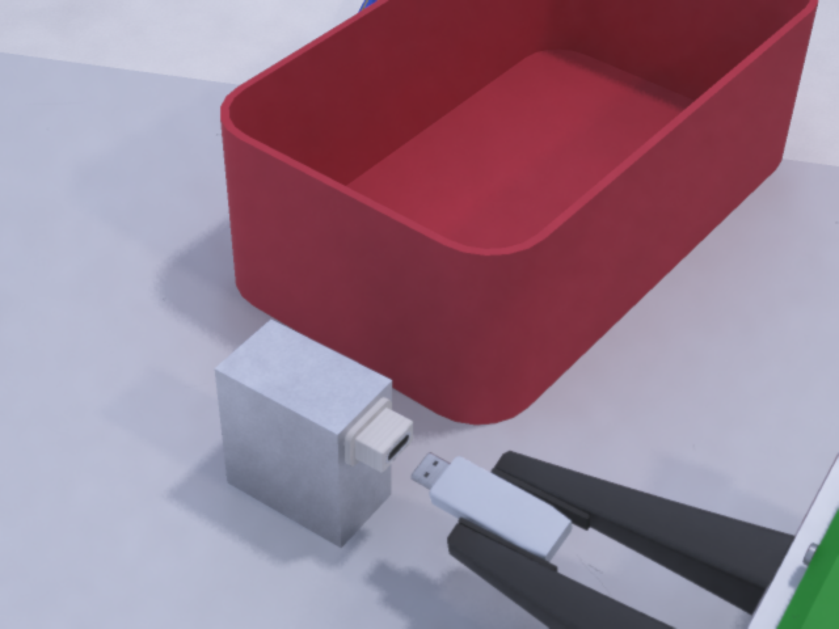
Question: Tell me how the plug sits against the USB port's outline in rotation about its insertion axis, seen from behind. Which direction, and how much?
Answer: Counterclockwise, 14 degrees

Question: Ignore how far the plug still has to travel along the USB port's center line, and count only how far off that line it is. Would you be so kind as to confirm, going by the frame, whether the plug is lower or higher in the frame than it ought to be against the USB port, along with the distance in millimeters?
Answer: Lower, 1.3 mm

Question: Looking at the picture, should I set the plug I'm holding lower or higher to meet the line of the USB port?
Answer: higher
